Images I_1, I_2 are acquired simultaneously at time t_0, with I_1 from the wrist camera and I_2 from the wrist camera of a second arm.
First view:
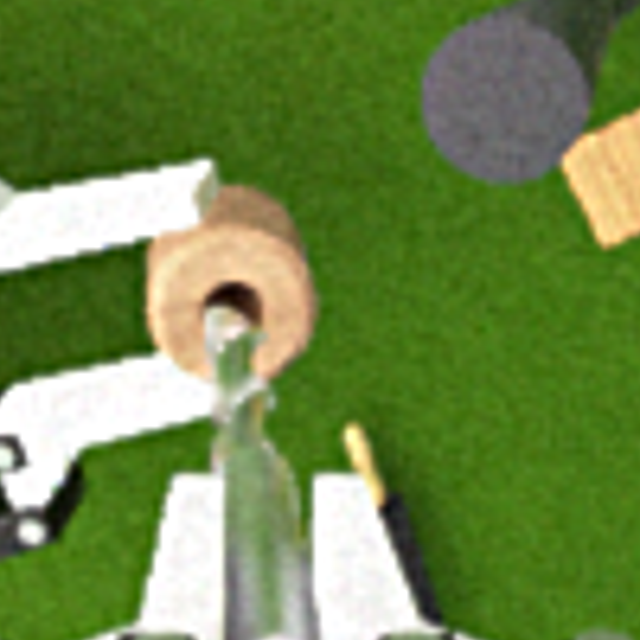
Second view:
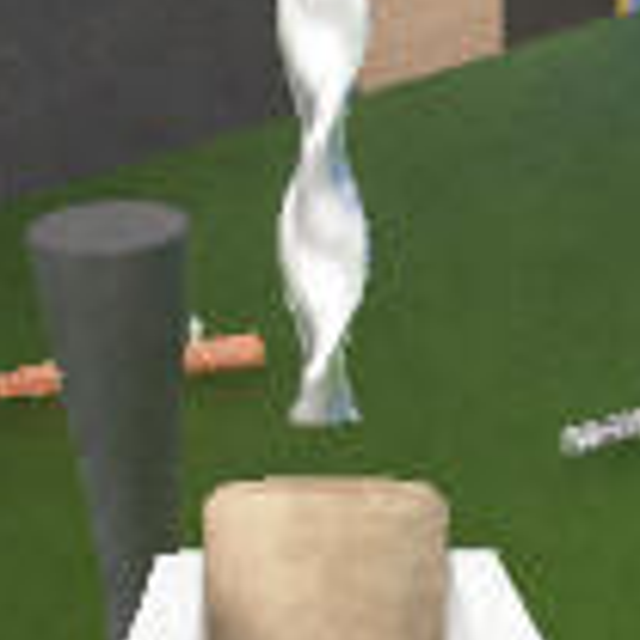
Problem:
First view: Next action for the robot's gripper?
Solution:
It's lined up and straight, so guide it straight in.
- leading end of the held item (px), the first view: [234, 326]
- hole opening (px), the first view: [232, 311]
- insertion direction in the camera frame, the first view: [-0.05, -0.39, 0.92]
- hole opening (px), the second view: [323, 485]
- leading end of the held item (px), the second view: [323, 421]
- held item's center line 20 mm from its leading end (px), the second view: [323, 238]
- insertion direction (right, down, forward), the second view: [0.01, 1.00, 0.09]
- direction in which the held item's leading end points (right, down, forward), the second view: [0.01, 1.00, 0.09]
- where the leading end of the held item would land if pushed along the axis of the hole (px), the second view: [323, 485]
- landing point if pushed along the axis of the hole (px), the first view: [232, 311]
